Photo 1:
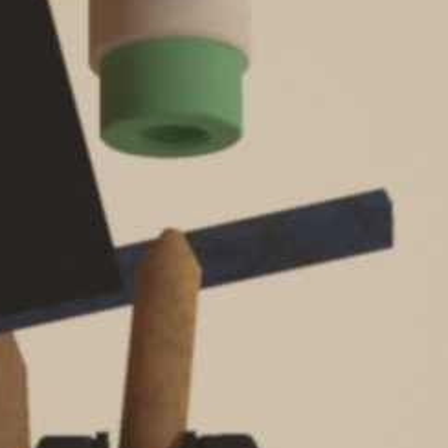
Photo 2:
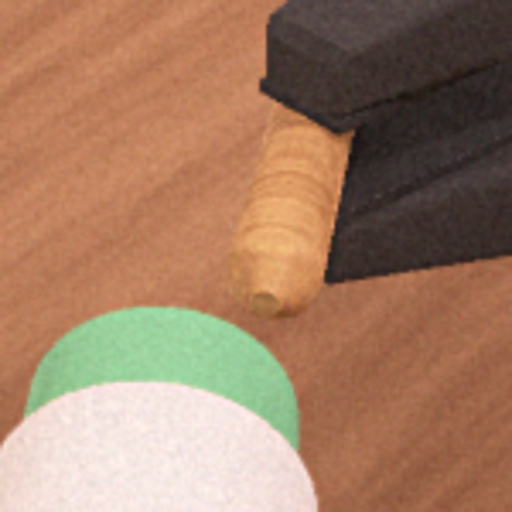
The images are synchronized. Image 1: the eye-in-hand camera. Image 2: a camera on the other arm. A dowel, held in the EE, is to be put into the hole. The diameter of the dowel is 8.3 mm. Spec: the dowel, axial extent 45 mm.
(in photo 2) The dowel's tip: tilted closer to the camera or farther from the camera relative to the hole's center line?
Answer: Closer
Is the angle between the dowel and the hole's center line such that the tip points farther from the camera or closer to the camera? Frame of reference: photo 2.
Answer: Closer
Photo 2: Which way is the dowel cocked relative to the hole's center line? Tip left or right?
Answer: Left
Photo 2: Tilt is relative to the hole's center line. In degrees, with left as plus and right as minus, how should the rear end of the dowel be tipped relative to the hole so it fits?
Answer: +5.8°
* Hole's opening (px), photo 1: (171, 138)
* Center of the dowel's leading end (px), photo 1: (172, 230)
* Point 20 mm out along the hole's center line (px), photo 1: (173, 278)
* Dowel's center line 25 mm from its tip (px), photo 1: (154, 421)
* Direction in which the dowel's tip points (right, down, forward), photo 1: [0.10, -0.96, 0.26]
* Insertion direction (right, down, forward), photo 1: [-0.01, -0.99, 0.16]
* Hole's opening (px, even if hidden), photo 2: (163, 412)
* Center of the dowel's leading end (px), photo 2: (265, 304)
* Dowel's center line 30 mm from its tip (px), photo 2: (304, 152)
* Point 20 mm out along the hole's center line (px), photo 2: (181, 262)
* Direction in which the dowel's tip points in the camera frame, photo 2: [-0.18, 0.45, -0.87]
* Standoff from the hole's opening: 15.0 mm
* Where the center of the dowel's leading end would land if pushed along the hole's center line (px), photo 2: (259, 421)
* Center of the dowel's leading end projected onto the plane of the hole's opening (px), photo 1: (170, 121)
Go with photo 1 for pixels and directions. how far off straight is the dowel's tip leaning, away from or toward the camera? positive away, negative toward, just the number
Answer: +5.8°
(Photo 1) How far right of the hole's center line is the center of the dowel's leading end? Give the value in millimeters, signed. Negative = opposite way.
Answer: -0.1
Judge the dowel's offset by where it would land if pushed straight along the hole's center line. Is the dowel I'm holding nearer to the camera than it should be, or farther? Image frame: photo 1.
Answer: It's nearer than it should be.
